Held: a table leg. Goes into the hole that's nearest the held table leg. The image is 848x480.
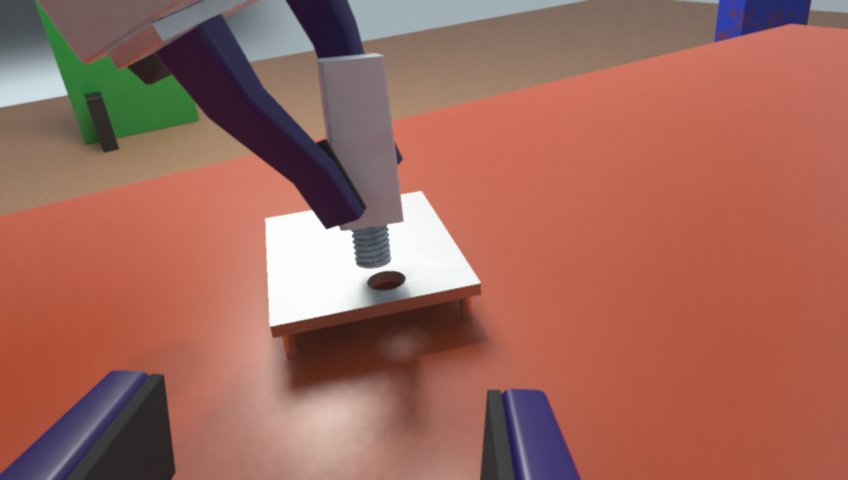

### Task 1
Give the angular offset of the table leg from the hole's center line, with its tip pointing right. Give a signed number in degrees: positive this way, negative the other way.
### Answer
-1
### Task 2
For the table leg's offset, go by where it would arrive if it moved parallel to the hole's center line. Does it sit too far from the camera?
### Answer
Yes.
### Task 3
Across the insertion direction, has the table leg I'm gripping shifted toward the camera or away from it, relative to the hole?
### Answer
It has shifted away from the camera.
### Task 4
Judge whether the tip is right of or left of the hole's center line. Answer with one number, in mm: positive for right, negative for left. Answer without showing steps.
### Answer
-4.3
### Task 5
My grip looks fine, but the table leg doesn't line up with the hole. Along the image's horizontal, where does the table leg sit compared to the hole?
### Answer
To the left of it.
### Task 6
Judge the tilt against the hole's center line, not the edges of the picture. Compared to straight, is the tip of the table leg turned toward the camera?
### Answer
Yes
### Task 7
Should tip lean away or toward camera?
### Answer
away
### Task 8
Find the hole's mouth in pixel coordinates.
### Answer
(386, 280)
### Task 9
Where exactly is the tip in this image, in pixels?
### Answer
(373, 262)
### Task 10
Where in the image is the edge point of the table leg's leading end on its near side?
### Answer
(374, 268)
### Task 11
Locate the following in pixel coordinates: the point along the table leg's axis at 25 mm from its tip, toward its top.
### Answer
(366, 205)
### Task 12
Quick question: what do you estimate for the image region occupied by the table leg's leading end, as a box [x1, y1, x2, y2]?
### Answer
[356, 255, 390, 268]
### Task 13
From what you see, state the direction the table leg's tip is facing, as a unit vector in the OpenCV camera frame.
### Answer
[0.08, 0.94, 0.34]
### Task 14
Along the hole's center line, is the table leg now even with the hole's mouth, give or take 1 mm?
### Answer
no
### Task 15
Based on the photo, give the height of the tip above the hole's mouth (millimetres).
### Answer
6.3
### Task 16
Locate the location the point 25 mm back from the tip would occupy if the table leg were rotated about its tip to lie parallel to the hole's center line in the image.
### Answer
(365, 208)
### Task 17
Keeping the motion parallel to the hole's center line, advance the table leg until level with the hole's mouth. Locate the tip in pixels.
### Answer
(375, 275)
